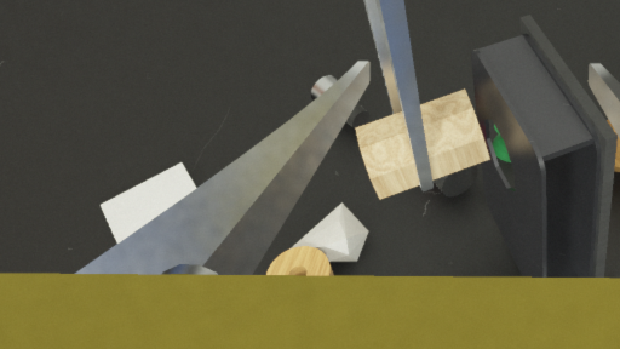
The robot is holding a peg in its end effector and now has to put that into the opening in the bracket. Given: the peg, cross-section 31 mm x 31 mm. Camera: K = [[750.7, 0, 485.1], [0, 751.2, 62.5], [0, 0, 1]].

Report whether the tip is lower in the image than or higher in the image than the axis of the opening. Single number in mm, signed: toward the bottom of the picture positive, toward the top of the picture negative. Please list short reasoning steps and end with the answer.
Tip at x=477, y=124, opening at x=499, y=154
Gap along the axis ≈ 4.5 mm
Pushed straight in, it lands at x=486, y=121
Its miss has a component of 36.1 px toward the top of the picture
Scale that way ≈ 2.37 px/mm
Offset = 36.1 / 2.37 = 15.2 mm
Answer: -15.2
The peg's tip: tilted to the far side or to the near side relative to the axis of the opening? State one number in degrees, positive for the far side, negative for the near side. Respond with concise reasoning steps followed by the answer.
If it were straight, the peg would be seen about 78° from end-on
It's seen about 87° from end-on
Its back end leans 87 - 78 = 9° to the far side, so its tip points to the near side
Answer: -9
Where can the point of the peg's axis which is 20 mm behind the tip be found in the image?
x=432, y=140
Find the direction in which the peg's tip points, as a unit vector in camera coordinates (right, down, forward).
[0.94, -0.33, 0.08]
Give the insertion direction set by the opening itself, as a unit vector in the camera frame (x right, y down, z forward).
[0.92, -0.30, 0.24]
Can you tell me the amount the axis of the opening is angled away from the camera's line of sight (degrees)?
78 deg
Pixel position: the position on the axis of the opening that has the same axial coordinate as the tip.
x=489, y=158
